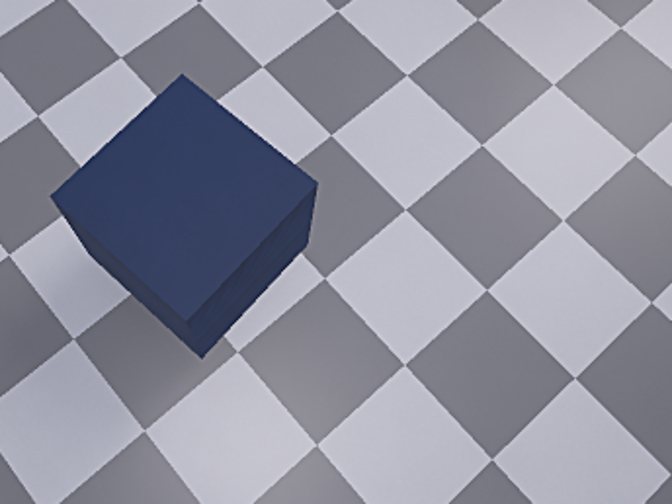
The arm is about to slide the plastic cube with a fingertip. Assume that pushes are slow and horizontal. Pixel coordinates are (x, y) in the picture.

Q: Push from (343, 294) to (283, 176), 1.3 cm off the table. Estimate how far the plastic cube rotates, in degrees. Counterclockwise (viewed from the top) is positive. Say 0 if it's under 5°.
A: 43

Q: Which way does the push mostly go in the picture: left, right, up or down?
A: up
